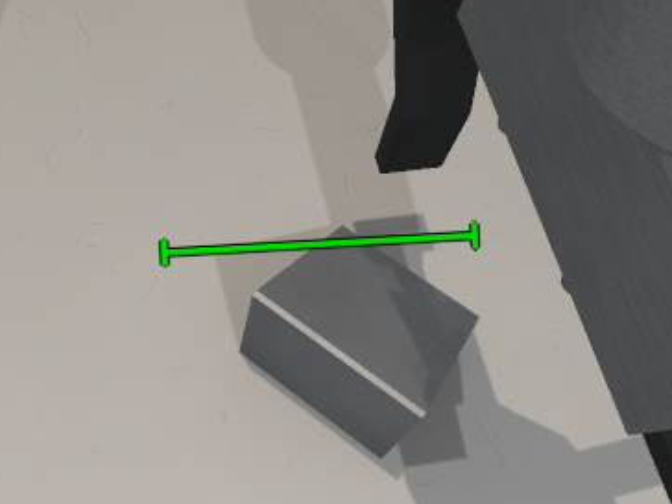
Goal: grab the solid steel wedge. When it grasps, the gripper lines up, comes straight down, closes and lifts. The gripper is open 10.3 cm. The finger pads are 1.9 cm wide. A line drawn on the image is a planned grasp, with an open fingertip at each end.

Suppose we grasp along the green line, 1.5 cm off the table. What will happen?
It slips out of the fingers as they lift.
